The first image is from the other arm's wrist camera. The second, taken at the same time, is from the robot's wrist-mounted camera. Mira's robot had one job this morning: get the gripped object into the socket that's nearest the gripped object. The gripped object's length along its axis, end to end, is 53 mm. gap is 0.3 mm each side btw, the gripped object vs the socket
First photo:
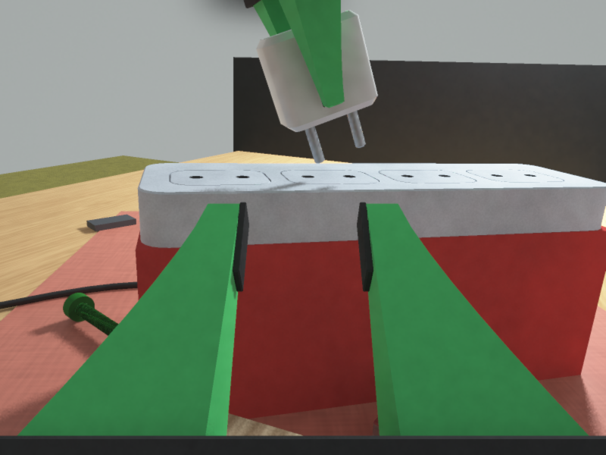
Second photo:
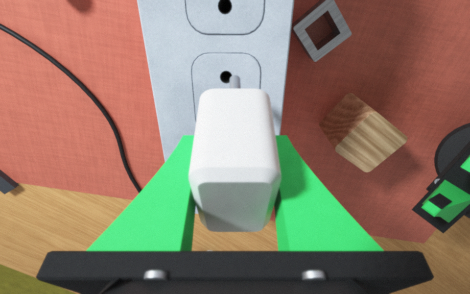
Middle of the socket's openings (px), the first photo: (328, 176)
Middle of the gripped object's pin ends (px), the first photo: (340, 154)
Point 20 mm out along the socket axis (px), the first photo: (331, 130)
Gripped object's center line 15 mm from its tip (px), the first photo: (330, 120)
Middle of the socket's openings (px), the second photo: (226, 97)
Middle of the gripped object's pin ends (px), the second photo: (234, 97)
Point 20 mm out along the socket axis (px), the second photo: (223, 112)
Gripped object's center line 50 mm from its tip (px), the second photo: (234, 202)
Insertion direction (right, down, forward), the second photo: [0.03, -0.49, 0.87]
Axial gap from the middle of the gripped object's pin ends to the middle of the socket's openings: 10.5 mm
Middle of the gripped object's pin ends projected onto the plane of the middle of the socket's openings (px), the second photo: (235, 90)
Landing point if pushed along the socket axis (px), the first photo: (338, 178)

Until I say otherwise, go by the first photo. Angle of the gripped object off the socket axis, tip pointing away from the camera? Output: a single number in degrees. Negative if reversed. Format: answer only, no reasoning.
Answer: 9

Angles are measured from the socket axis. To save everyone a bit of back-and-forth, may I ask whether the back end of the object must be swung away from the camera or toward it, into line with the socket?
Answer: Away

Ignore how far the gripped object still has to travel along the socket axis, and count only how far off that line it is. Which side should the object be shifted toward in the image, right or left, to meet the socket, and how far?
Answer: Left, 4.5 mm

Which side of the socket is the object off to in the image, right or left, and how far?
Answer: Right, 4.5 mm

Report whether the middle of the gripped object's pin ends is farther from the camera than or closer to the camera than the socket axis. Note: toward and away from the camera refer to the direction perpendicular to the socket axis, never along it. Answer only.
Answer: Closer

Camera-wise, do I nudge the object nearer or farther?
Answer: farther
